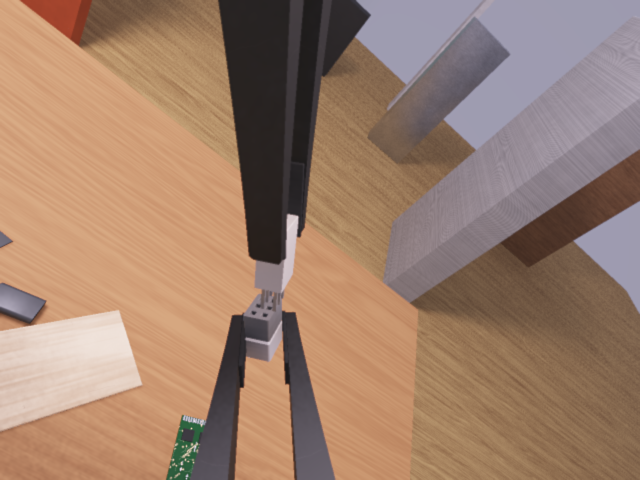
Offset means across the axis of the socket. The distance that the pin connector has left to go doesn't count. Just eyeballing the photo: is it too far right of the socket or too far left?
It's too far right.
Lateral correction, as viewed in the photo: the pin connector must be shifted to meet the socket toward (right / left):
Left
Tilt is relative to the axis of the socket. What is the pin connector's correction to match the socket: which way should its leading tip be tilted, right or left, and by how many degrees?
Right, 5 degrees
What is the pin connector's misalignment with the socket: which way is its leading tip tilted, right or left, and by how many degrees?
Left, 5 degrees
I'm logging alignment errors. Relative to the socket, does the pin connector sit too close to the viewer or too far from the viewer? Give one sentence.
It sits too close to the viewer.
